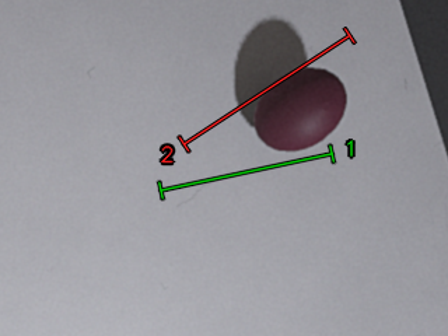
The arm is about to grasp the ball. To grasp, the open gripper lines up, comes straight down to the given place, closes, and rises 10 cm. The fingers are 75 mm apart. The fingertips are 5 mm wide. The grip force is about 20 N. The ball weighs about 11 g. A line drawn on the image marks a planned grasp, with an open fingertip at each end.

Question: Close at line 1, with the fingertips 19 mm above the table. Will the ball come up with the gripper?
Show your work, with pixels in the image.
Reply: Open fingertips: [160, 190] and [331, 153]
Way in: clear.
Between the pads: nothing. They close 2 mm to the side of it.
Answer: No
